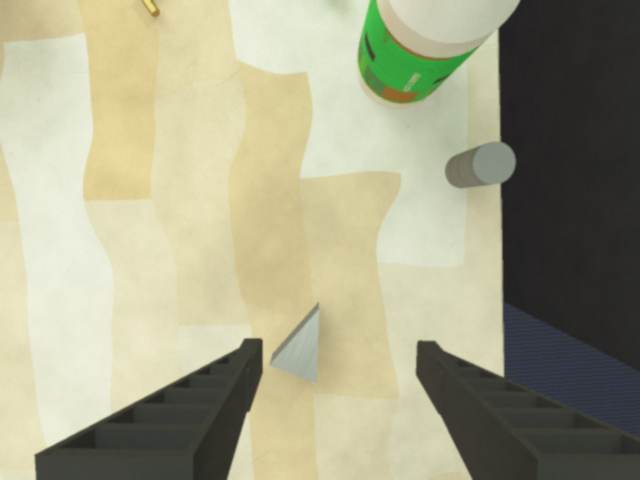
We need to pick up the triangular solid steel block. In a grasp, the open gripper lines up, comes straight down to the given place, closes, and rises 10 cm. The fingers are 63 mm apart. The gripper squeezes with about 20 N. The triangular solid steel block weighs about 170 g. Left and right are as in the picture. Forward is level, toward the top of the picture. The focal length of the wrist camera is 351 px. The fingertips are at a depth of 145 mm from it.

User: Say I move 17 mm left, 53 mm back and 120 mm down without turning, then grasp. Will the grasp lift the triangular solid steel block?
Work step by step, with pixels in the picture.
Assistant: Open fingertips: (266, 355) and (348, 356)
Their height above the table: 11 mm
Way in: clear.
The fingers overlap it by 10 mm from their tips.
Width at the pads: 35 mm
Once gripped, the pads press on it head-on.
Weight: about 170 g
Center of mass: (302, 347), 9 mm horizontally from the middle of where it's gripped
The pads can hold that.
Answer: Yes

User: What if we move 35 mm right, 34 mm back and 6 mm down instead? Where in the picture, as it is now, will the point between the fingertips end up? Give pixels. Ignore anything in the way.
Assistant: (417, 426)

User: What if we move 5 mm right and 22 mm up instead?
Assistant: (357, 384)

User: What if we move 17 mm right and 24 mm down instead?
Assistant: (372, 335)

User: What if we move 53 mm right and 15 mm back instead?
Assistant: (467, 390)

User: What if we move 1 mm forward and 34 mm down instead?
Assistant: (335, 326)

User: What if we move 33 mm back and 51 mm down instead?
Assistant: (333, 374)

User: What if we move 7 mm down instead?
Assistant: (338, 351)

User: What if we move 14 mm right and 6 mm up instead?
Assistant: (376, 363)
